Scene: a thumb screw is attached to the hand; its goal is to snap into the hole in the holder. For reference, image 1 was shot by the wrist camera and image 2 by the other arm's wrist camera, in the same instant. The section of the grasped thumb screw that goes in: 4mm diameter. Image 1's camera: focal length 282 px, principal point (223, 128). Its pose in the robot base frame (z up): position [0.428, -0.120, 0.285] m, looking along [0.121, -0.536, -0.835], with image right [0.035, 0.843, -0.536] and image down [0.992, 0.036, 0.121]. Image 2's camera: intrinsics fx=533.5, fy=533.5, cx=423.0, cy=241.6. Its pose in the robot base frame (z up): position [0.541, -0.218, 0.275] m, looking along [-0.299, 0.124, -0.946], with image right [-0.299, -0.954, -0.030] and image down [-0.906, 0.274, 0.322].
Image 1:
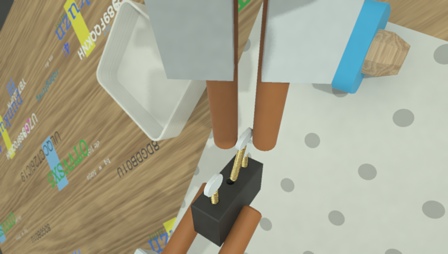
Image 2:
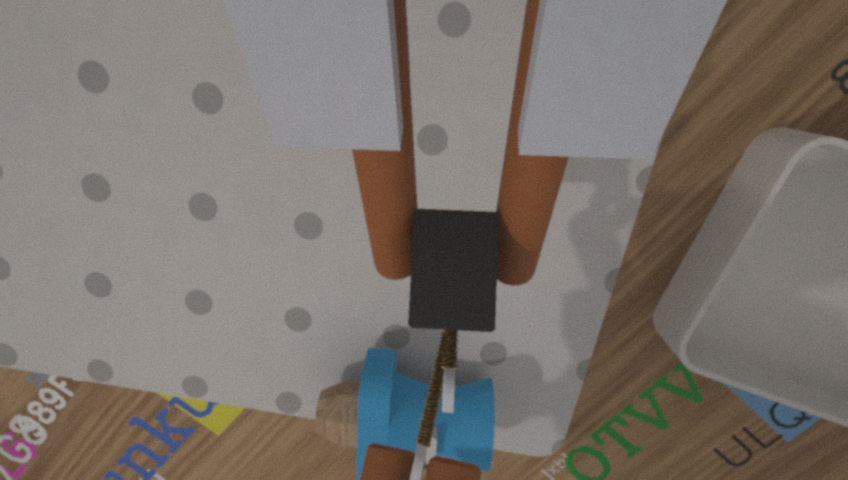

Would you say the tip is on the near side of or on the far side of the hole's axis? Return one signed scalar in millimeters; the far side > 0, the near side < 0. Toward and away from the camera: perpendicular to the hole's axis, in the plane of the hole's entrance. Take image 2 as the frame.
2.0

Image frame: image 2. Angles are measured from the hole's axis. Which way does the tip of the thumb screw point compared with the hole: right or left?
Right

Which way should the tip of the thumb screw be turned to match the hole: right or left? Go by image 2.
Left

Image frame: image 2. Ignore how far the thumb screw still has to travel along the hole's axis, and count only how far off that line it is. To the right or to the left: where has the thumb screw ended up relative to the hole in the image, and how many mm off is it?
To the left, 0.7 mm
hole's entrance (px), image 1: (230, 181)
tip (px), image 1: (233, 178)
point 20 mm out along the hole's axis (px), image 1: (230, 156)
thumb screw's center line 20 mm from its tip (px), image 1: (239, 156)
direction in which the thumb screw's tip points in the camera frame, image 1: [-0.14, 0.70, 0.70]
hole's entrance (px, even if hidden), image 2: (451, 328)
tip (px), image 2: (448, 332)
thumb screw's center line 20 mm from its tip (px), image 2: (430, 409)
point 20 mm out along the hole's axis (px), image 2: (447, 409)
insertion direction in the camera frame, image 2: [0.05, -0.99, 0.14]
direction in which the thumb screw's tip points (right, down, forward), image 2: [0.23, -0.97, 0.11]
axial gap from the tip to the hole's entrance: 1.1 mm
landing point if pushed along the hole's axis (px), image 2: (448, 328)
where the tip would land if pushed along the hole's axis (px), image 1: (233, 179)

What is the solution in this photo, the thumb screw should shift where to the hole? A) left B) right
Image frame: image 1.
A

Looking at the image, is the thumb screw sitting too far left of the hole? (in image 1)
No
